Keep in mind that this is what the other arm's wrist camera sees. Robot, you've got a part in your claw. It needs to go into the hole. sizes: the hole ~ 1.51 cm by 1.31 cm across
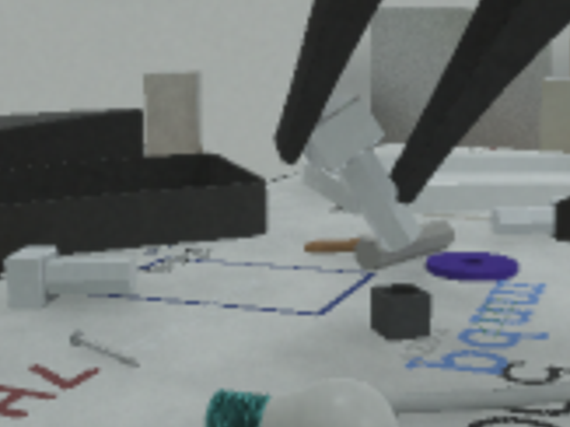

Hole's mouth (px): (400, 290)
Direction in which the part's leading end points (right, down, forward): [0.50, 0.73, 0.48]

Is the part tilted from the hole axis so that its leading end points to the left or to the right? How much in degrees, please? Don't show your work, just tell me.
30 deg right

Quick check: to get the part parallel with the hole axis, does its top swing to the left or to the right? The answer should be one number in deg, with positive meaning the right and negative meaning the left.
30
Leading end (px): (403, 239)

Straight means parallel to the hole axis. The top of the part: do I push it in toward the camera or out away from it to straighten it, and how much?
Out away from the camera, 13 degrees
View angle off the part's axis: 69 deg
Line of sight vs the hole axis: 75 deg

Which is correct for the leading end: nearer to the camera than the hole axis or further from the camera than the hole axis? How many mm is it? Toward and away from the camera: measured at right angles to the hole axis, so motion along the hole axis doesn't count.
Unclear from this view: somewhere between 5.0 mm nearer and 14.0 mm further. I'd look again from closer, or from another side.
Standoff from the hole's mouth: 17.2 mm
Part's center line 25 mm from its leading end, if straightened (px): (404, 166)
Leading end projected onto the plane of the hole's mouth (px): (402, 289)

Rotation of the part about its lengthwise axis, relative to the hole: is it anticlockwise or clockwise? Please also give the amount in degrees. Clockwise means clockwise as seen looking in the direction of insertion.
Can't tell exactly from this view: probably between 10 deg clockwise and 27 deg anticlockwise. A closer look or another angle would help.
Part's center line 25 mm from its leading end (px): (365, 179)
